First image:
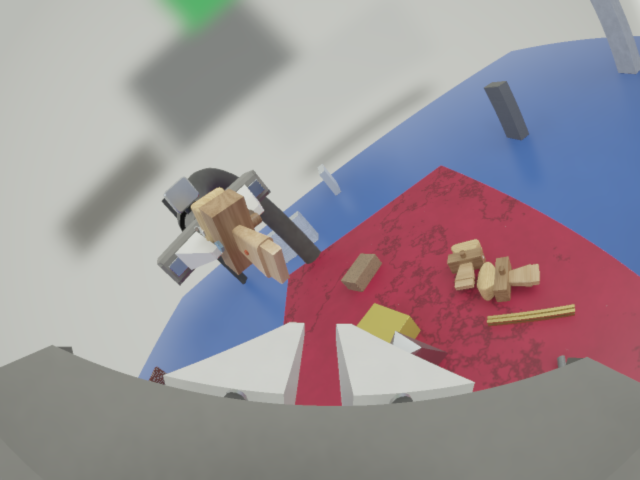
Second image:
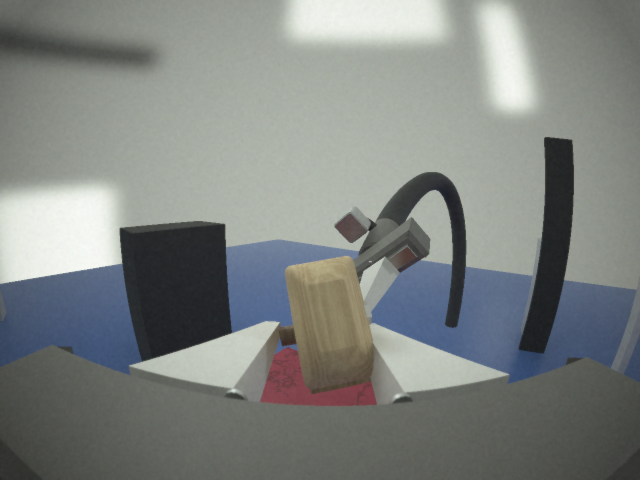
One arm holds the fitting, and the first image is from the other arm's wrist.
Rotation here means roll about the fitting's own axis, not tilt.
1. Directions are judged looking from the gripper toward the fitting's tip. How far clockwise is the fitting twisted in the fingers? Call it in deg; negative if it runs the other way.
-12
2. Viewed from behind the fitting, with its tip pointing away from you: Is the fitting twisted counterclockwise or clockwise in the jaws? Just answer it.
Counterclockwise
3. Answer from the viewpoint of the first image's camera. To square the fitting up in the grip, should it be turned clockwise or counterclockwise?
Counterclockwise
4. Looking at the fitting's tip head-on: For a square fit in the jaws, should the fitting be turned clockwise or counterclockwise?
Counterclockwise
